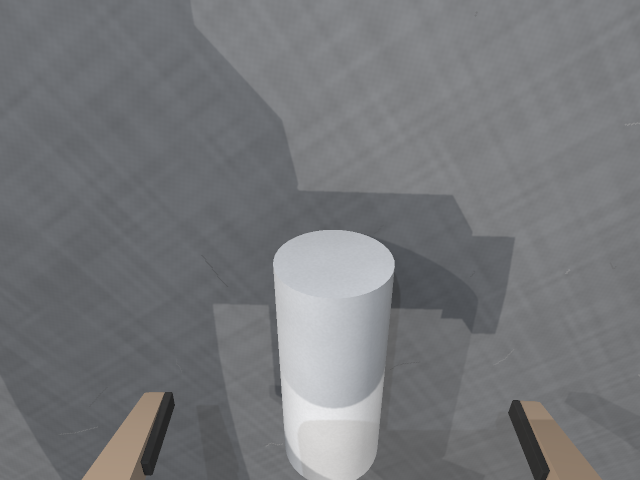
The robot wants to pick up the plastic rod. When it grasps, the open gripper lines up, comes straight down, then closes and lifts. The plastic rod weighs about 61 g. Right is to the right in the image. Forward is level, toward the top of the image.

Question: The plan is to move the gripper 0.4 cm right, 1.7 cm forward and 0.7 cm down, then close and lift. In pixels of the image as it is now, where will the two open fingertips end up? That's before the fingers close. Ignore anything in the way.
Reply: [183, 339] and [525, 348]

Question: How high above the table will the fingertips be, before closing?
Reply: 1.9 cm

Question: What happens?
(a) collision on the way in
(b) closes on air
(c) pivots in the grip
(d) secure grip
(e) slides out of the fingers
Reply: d
